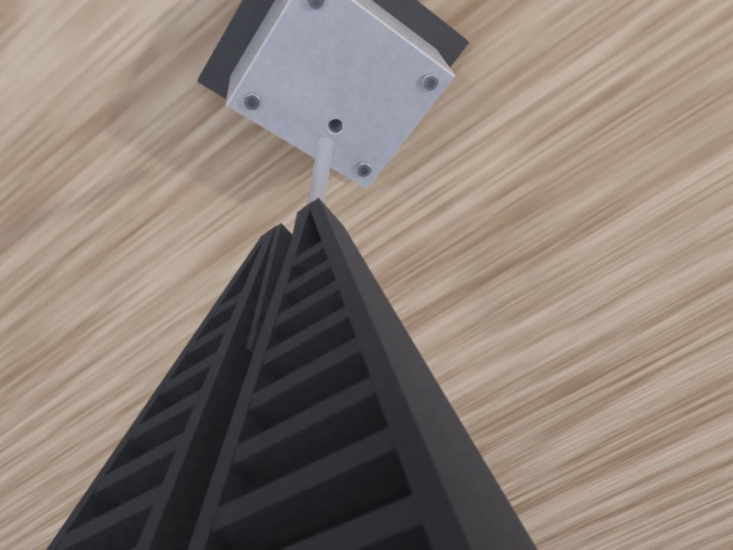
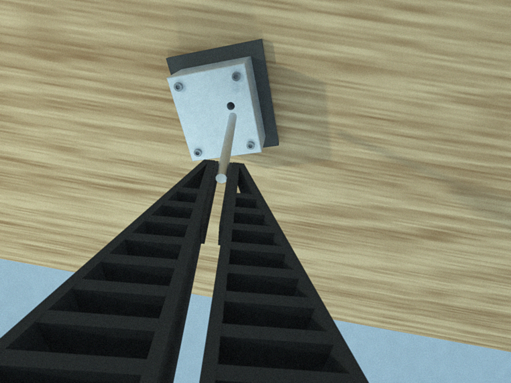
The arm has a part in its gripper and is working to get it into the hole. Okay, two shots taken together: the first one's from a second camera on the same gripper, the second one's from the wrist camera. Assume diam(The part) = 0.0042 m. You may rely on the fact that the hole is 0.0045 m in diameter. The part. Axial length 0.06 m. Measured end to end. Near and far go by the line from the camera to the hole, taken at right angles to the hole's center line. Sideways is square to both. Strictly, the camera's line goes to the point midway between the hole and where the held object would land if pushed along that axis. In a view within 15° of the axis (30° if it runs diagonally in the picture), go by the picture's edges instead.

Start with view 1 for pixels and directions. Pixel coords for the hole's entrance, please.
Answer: (335, 126)
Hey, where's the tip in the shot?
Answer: (325, 144)
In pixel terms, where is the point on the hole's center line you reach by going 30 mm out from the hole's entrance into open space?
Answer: (344, 172)
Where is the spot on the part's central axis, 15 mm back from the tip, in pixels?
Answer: (321, 168)
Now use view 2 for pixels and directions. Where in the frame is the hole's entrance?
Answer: (230, 106)
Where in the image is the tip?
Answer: (232, 116)
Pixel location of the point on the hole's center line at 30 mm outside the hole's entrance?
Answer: (219, 123)
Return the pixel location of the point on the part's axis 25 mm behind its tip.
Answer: (228, 137)
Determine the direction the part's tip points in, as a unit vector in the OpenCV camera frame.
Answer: [0.02, -0.58, 0.81]
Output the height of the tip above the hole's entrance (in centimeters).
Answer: 1.1
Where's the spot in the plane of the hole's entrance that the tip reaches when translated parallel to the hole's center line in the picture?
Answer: (236, 110)
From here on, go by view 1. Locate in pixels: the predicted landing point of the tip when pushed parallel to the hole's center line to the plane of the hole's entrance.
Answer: (322, 128)
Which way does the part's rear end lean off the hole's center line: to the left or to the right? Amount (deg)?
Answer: 8° left
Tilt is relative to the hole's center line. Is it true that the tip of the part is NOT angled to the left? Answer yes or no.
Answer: yes
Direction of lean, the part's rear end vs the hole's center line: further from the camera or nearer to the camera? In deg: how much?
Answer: 1° nearer
